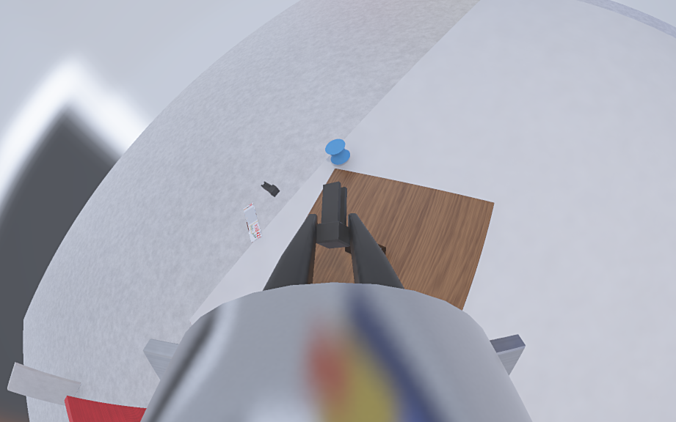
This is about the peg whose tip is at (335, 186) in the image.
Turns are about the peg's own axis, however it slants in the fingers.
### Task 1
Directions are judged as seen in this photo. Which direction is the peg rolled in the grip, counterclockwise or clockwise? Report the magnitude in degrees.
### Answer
Counterclockwise, 29°
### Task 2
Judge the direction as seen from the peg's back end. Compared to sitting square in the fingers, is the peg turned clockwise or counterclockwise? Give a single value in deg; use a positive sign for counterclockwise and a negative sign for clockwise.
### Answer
29
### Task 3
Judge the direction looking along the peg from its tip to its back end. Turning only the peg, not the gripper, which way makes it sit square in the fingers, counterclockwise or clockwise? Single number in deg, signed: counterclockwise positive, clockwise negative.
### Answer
29
